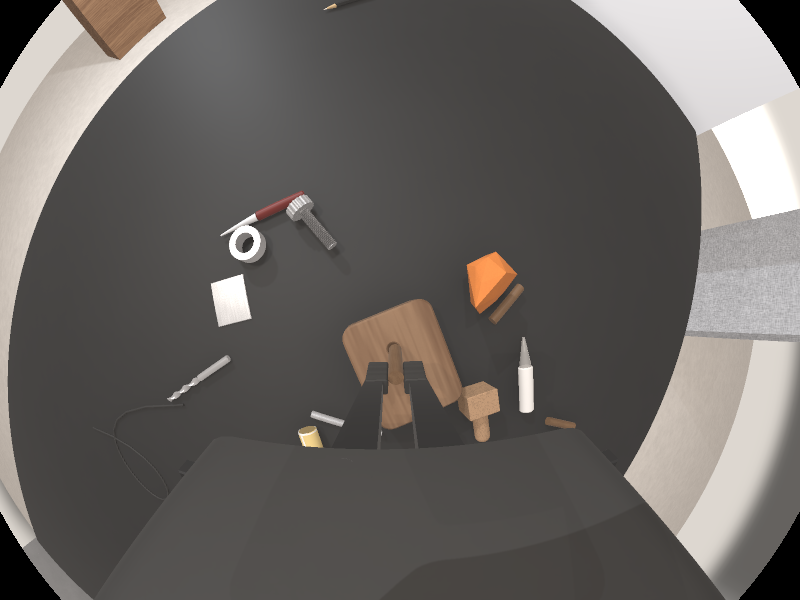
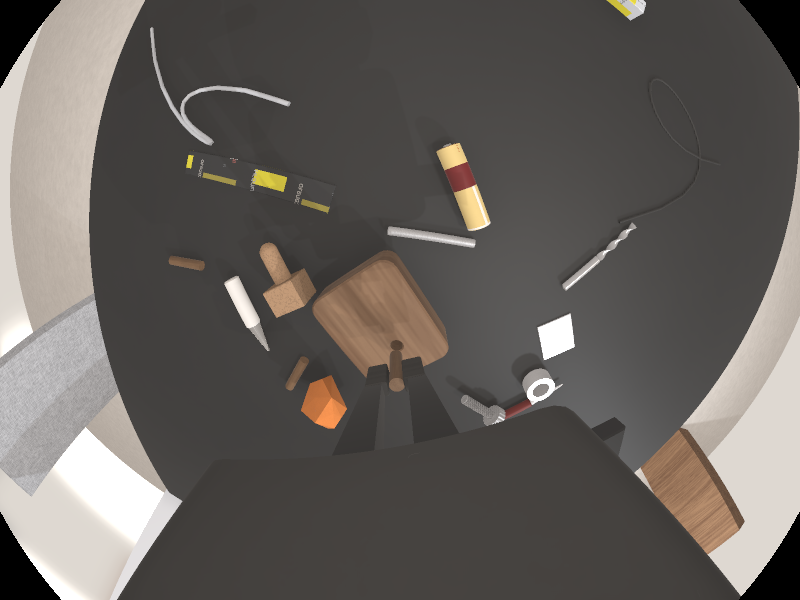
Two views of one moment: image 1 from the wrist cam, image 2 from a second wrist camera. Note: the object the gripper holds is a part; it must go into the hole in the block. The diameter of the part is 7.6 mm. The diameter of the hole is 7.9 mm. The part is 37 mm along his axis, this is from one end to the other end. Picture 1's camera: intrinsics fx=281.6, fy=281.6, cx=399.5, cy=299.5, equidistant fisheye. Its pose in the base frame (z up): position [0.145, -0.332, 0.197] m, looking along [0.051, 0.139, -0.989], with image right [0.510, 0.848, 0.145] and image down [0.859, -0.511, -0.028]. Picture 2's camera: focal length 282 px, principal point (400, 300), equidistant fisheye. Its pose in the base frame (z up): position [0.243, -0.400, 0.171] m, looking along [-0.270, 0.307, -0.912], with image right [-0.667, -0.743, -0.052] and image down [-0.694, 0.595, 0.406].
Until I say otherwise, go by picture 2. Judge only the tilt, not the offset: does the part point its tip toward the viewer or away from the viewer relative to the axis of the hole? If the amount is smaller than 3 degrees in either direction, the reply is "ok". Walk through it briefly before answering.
Tip at (396, 355)
30 mm back along its center line: (396, 378)
If it were straight, that would be at (392, 389)
The difference has a component of 10.5 px toward the viewer
At about 1.47 px/mm, that's 10.5 / 1.47 = 7.1 mm
Its back end leans asin(7.1 / 30) = 14° that way, so its tip points away from the viewer
Answer: away
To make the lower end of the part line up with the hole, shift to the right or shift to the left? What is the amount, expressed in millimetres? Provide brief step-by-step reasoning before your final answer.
Tip at (396, 355), hole at (396, 346)
Gap along the axis ≈ 9.7 mm
Pushed straight in, it lands at (397, 346)
Its miss has a component of 0.8 px to the right
Scale that way ≈ 1.6 px/mm
Offset = 0.8 / 1.6 = 0.5 mm
Answer: 0.5 mm left
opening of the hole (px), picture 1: (393, 348)
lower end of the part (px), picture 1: (395, 350)
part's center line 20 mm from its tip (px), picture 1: (395, 363)
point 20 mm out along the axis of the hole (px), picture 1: (398, 354)
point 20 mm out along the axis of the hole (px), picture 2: (394, 365)
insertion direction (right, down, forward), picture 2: [0.05, -0.41, 0.91]
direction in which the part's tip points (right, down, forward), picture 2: [-0.02, -0.18, 0.98]
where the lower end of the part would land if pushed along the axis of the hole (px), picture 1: (393, 347)
